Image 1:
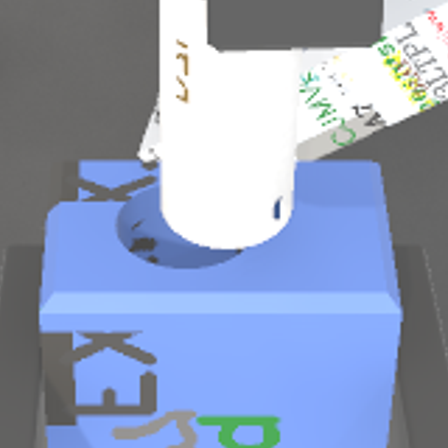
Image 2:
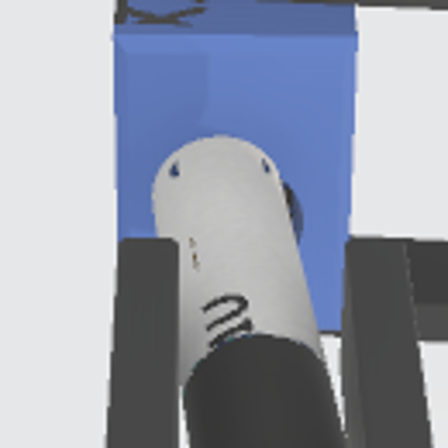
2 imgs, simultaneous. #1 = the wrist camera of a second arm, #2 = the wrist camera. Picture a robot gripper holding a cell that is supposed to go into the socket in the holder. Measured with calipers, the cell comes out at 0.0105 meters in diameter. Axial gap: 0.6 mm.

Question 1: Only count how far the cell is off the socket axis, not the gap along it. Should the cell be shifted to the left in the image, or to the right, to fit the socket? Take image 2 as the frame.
It should be shifted to the right.
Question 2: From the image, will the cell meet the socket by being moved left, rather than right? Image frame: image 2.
No
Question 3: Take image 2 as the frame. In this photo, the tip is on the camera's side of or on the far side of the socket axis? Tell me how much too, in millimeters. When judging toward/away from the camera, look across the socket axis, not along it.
camera's side, 3.3 mm
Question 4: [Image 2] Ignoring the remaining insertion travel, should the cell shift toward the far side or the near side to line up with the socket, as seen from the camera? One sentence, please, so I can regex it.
It should shift toward the far side.
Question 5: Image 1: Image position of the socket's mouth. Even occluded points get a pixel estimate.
(185, 224)
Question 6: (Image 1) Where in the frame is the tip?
(226, 206)
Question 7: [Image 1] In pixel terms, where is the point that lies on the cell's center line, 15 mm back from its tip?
(231, 56)
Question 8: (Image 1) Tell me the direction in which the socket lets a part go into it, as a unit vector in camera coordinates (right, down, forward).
[0.00, 0.75, 0.66]
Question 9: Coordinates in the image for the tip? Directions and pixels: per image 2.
(216, 191)
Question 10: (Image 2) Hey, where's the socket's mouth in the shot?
(235, 223)
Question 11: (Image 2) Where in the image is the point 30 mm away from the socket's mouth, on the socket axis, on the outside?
(239, 436)
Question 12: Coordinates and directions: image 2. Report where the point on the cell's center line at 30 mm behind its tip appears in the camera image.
(258, 402)
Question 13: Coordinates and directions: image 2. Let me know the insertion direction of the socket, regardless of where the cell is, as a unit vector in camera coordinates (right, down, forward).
[-0.03, -0.53, 0.85]
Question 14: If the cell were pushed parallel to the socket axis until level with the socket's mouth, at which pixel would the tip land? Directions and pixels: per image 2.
(216, 188)
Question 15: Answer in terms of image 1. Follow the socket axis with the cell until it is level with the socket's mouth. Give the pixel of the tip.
(226, 212)
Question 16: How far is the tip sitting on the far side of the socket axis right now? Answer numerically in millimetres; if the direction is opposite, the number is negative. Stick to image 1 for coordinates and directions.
1.6
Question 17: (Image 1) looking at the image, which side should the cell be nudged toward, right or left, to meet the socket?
left
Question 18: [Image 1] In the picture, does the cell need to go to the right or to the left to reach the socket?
It needs to go to the left.
